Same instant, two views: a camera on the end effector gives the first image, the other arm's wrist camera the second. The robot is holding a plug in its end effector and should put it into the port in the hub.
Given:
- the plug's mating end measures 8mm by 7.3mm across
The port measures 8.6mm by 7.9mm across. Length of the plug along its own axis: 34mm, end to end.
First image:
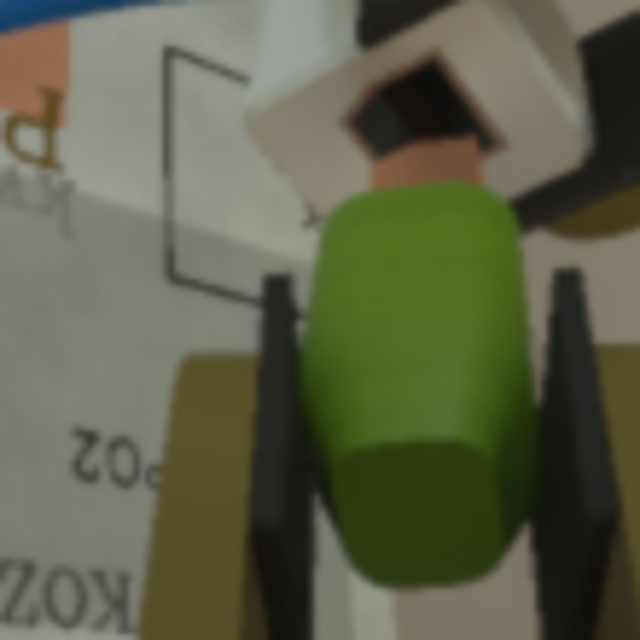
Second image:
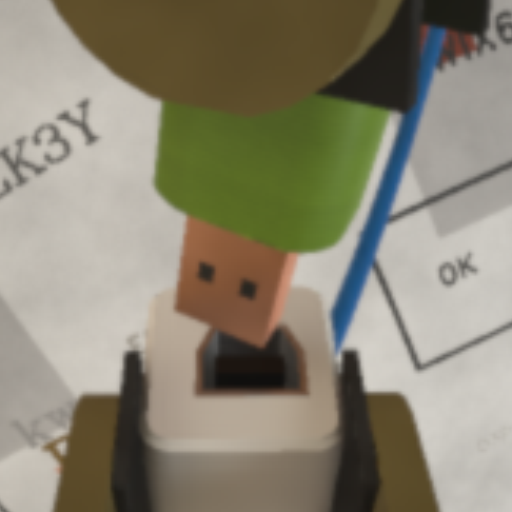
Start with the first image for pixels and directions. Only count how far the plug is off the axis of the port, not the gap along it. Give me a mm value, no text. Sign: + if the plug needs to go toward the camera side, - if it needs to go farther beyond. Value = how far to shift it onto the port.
1.3
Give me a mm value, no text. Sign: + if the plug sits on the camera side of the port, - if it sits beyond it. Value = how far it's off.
-1.3
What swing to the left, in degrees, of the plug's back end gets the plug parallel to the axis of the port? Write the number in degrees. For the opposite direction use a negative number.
-1
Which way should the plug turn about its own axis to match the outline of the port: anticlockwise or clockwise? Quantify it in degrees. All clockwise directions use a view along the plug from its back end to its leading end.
24° anticlockwise
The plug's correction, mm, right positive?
-0.7 mm
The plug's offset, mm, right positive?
0.7 mm
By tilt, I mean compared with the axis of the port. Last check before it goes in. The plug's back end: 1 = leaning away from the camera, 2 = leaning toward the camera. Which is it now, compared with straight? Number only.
2
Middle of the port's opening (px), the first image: [419, 126]
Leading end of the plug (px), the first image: [430, 194]
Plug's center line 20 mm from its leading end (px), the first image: [424, 359]
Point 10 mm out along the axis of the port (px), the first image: [419, 210]
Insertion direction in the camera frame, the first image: [0.00, -0.73, 0.68]
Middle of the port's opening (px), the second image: [250, 358]
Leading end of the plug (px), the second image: [234, 304]
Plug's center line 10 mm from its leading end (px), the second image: [254, 212]
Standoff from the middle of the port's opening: 6.5 mm
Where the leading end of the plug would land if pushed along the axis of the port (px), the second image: [234, 358]
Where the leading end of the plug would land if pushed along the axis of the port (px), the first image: [429, 140]
